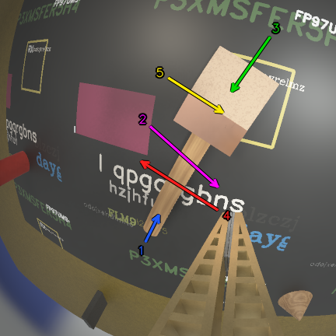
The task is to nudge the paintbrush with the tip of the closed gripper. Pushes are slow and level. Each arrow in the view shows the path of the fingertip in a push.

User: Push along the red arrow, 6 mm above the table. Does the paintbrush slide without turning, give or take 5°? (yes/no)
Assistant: no

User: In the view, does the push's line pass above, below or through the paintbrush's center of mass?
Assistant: Below it

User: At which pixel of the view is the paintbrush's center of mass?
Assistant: [201, 139]

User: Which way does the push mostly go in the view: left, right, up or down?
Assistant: left

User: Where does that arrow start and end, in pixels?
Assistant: From [217, 209] to [141, 161]
